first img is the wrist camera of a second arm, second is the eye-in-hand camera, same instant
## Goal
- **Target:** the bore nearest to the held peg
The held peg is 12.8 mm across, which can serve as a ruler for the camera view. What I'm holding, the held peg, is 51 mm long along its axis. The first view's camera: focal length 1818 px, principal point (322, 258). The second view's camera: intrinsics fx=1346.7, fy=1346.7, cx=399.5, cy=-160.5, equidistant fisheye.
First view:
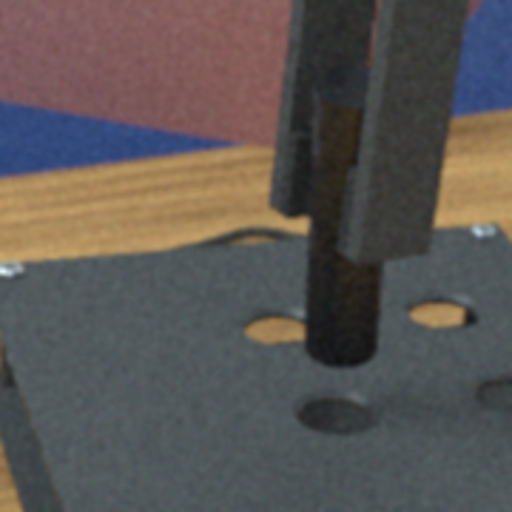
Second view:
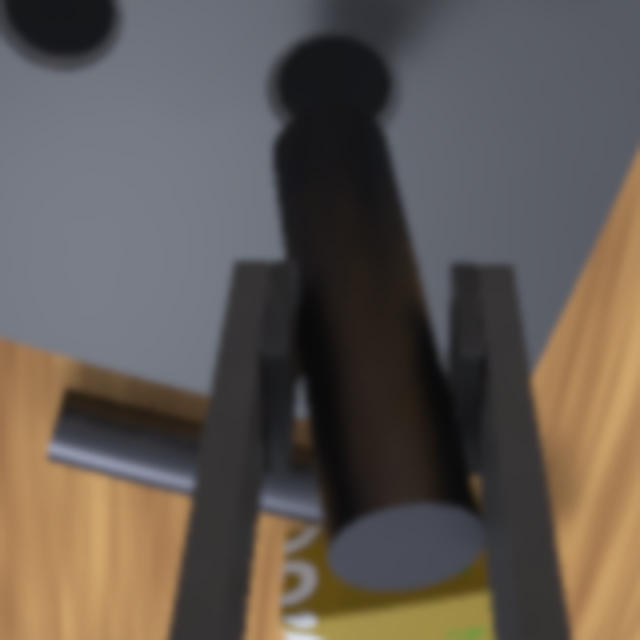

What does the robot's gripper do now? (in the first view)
Swing the held peg's tail end 12° away from the camera, pivoting on its leading end. Then guide it straight in.
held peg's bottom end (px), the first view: (340, 345)
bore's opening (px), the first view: (337, 411)
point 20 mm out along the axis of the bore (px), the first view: (344, 308)
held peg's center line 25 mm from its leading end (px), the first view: (347, 225)
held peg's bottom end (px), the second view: (330, 152)
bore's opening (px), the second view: (334, 90)
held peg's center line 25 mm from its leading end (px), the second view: (361, 319)
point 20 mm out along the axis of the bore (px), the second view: (327, 185)
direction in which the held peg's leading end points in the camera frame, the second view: [-0.16, -0.44, 0.88]
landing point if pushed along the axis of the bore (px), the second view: (334, 92)
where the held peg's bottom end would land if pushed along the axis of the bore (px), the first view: (335, 412)
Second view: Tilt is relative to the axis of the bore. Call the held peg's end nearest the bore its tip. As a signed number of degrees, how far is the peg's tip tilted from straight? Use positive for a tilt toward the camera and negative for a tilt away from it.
+7°
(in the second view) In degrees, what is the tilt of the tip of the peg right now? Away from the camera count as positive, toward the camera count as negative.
-7°
